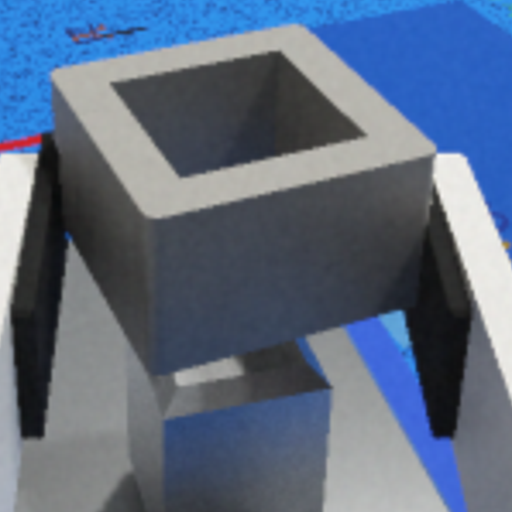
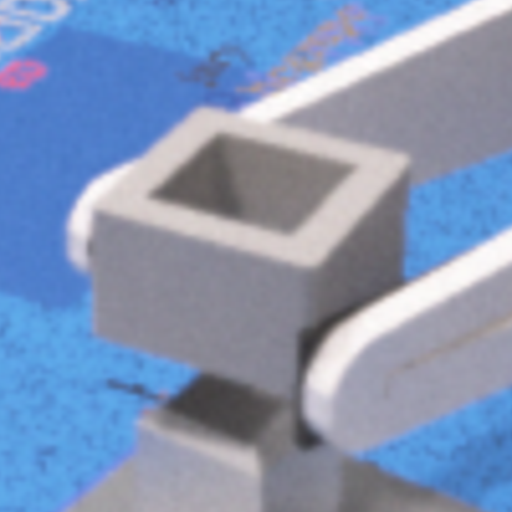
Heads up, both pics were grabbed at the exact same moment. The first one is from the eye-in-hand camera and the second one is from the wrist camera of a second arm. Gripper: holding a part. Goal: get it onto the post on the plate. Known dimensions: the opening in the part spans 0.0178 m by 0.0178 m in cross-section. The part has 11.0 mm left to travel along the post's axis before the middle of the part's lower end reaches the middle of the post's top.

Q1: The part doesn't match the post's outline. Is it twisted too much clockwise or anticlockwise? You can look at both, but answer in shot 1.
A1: anticlockwise

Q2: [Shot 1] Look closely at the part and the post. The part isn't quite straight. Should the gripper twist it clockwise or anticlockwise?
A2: clockwise

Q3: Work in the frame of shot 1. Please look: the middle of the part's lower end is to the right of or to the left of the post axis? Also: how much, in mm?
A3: 0.5 mm right

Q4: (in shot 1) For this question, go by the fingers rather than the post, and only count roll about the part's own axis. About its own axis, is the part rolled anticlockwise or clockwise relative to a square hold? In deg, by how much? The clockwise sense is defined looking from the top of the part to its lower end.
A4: 22 deg anticlockwise

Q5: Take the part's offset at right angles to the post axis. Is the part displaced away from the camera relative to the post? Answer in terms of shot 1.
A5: No

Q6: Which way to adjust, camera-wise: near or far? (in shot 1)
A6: Far.

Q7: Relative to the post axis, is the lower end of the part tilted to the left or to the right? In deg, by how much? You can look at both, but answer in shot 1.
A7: 0 deg

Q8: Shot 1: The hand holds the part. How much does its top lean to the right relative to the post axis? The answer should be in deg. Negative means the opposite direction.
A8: 0
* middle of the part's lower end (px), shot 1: (230, 257)
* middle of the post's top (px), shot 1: (224, 332)
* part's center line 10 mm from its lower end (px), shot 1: (232, 171)
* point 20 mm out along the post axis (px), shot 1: (227, 169)
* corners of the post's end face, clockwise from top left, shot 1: (146, 303), (266, 283), (307, 363), (177, 386)
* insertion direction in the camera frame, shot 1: [0.00, 0.87, 0.49]
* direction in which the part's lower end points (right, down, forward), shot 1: [0.00, 0.87, 0.49]
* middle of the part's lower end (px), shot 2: (251, 311)
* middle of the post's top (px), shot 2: (239, 399)
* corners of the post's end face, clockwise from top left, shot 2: (159, 406), (224, 353), (319, 391), (255, 448)
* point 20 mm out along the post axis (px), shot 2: (241, 249)
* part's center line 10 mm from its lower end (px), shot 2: (252, 234)
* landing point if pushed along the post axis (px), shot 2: (250, 391)
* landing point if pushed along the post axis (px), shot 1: (228, 344)
